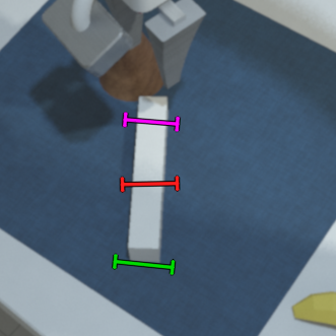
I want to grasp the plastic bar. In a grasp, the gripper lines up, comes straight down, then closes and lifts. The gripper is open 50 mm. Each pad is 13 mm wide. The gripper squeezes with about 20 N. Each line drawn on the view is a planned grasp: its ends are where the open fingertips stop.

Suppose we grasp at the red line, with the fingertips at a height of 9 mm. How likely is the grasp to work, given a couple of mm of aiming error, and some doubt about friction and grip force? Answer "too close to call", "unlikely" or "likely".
likely
